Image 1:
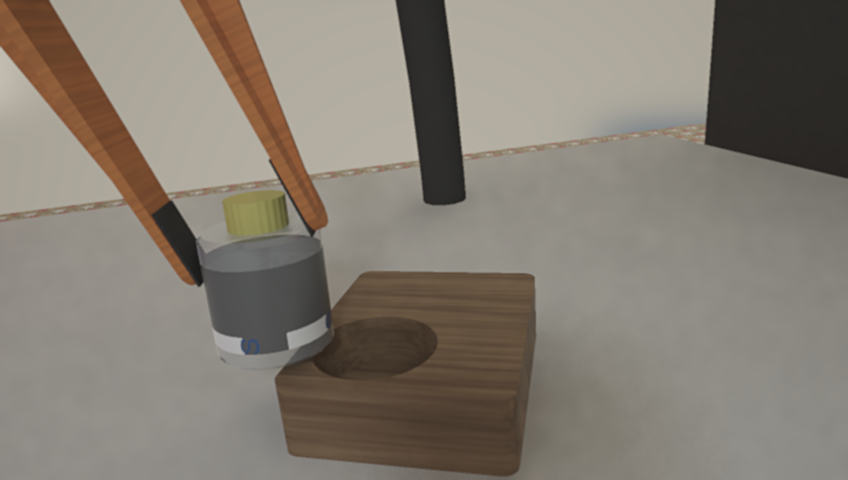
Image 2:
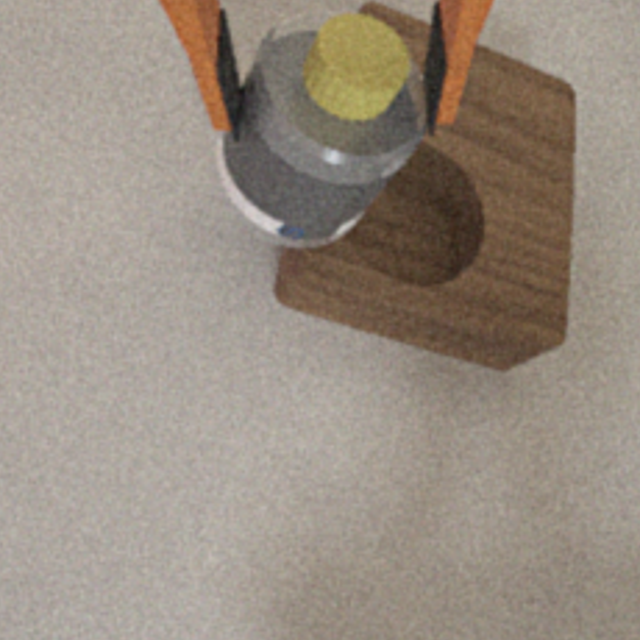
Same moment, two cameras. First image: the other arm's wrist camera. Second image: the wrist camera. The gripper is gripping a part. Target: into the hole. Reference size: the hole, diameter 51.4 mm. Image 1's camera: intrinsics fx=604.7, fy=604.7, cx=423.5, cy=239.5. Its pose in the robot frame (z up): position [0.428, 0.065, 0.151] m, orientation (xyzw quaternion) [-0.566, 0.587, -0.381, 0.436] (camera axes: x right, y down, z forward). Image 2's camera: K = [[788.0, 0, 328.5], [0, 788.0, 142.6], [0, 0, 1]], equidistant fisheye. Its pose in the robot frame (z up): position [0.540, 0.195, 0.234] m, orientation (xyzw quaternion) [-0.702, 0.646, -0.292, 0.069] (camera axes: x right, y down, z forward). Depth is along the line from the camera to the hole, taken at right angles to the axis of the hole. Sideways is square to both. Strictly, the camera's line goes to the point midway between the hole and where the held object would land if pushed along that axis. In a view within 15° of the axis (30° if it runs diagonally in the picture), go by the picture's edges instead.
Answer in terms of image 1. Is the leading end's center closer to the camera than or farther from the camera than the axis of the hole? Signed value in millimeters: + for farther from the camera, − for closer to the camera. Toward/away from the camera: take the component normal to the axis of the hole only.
13.1

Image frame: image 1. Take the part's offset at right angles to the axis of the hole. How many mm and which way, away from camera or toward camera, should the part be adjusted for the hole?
13.1 mm toward the camera.

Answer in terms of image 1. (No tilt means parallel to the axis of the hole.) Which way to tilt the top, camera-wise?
Toward the camera.

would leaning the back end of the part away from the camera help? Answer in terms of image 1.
no

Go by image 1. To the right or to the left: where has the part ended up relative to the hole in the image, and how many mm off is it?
To the left, 38.6 mm

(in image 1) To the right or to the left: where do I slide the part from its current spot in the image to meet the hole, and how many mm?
To the right, 38.6 mm
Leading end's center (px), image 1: (277, 344)
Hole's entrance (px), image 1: (374, 345)
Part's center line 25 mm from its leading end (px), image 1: (268, 287)
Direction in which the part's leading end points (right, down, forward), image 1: [0.08, 0.96, 0.29]
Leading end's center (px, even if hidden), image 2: (289, 178)
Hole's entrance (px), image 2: (413, 208)
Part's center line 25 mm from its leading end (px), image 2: (315, 134)
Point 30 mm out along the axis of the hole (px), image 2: (456, 165)
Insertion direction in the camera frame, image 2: [-0.32, 0.47, 0.82]
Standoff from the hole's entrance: 1.4 mm
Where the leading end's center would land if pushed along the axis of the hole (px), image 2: (287, 180)
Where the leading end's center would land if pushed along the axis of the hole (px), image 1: (278, 347)
